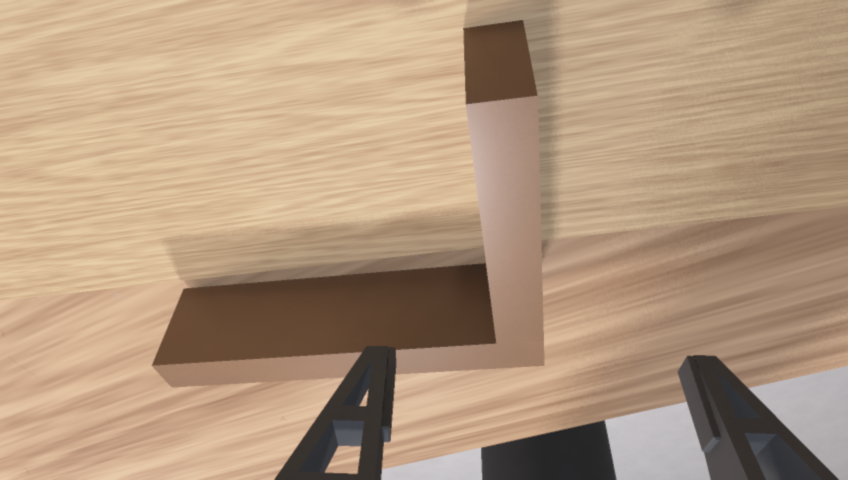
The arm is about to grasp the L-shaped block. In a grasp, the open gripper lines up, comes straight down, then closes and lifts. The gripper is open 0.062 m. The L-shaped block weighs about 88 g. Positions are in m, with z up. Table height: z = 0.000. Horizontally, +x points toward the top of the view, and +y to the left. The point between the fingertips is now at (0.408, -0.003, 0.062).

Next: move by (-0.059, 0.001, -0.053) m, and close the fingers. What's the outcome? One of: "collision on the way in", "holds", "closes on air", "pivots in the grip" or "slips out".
collision on the way in
